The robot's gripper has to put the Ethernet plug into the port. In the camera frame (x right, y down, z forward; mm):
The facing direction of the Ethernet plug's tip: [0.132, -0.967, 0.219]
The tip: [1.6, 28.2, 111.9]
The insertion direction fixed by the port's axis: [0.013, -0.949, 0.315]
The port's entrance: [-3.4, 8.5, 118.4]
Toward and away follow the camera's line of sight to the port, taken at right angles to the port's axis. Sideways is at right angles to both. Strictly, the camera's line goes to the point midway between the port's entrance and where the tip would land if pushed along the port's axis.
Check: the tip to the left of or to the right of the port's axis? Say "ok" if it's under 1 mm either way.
Right
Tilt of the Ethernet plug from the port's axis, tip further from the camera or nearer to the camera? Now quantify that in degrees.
Nearer, 5.7°
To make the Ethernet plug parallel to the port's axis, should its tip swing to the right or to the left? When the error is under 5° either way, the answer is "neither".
Left
